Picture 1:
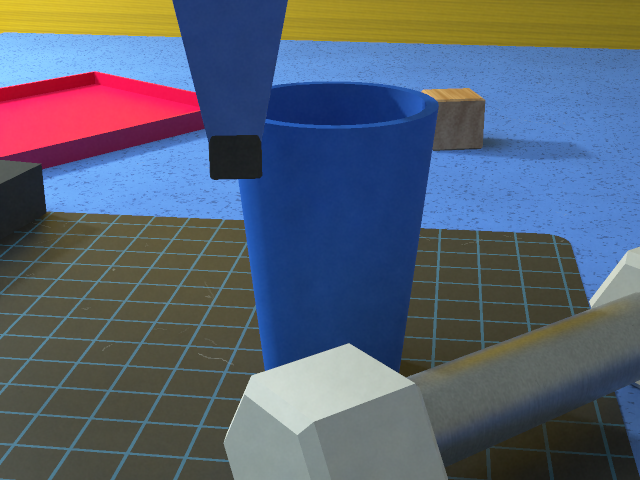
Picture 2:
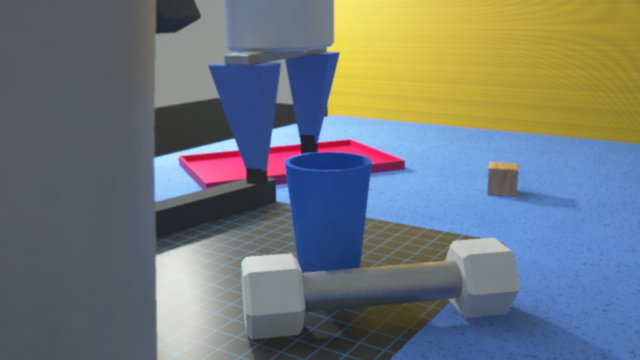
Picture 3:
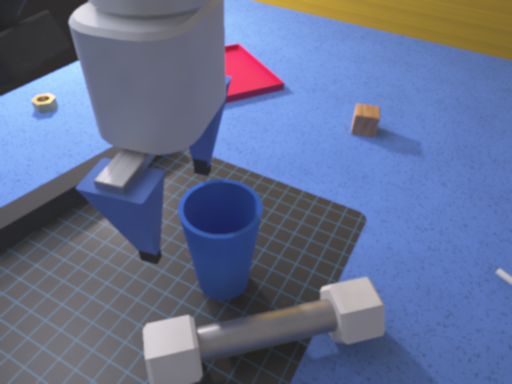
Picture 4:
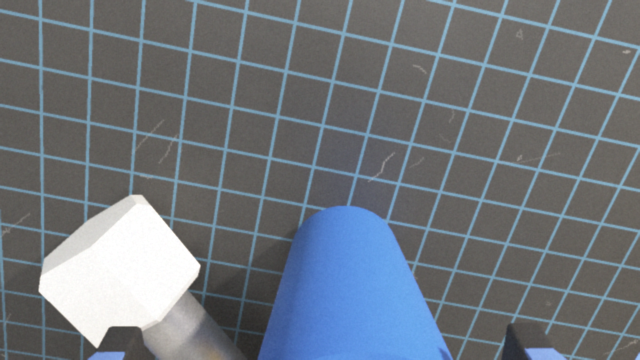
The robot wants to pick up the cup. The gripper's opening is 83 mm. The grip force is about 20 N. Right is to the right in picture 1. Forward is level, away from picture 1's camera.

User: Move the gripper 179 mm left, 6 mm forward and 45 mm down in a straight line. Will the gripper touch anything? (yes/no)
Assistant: no
